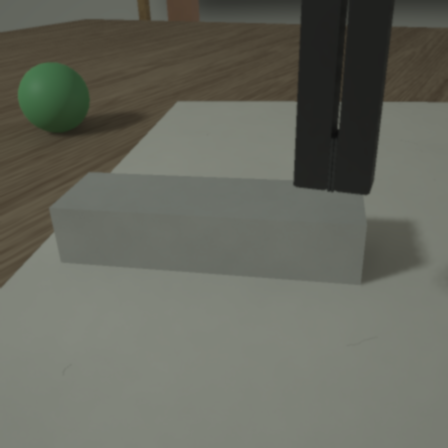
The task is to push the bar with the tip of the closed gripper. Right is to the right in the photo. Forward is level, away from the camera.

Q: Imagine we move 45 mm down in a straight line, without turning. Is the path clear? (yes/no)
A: yes
